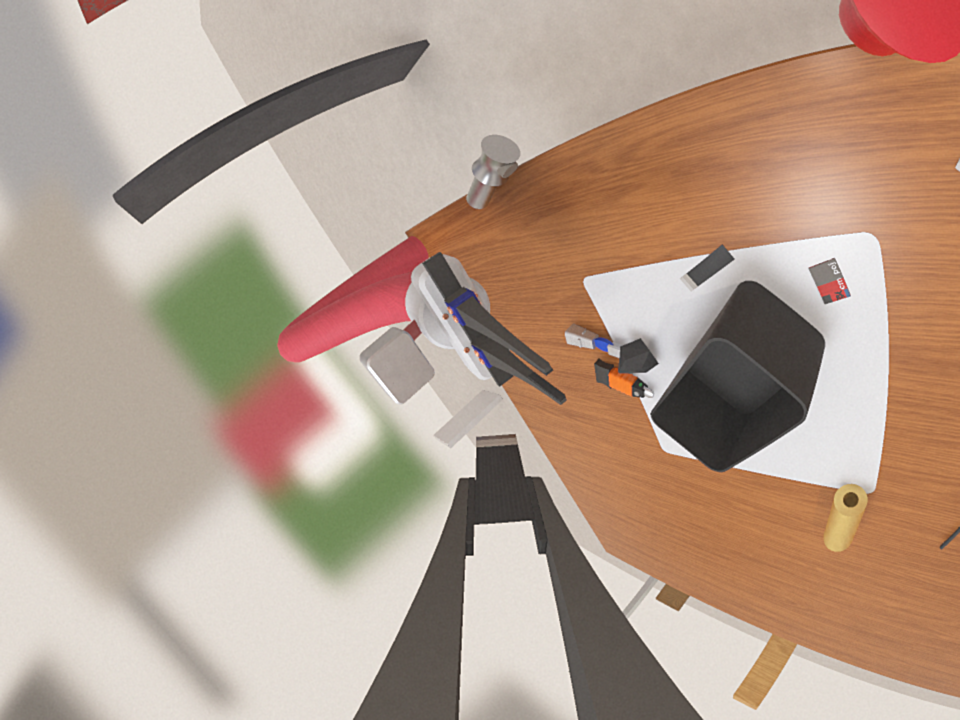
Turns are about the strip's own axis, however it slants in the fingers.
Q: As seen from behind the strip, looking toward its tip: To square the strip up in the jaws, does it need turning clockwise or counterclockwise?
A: Clockwise
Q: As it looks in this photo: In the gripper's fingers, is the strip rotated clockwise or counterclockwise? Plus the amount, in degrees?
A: Counterclockwise, 4 degrees
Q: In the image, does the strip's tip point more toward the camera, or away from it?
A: Away
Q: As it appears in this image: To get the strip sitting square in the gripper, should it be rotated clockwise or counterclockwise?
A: Clockwise
